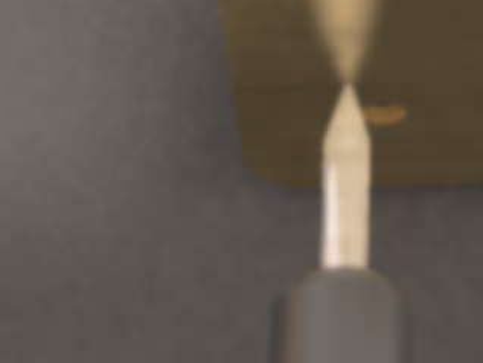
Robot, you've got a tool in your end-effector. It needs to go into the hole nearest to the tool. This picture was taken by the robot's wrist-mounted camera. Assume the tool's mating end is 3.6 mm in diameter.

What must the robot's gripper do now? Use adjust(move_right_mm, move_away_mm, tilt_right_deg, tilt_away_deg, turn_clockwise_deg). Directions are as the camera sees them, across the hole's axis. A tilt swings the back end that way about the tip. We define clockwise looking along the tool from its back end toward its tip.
adjust(3.0, 5.7, 1, 9, 0)
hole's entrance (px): (383, 113)
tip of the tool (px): (348, 87)
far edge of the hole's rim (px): (382, 123)
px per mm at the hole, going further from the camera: 5.0
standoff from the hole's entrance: 0.2 mm
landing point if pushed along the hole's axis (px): (348, 85)
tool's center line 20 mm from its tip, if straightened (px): (349, 326)
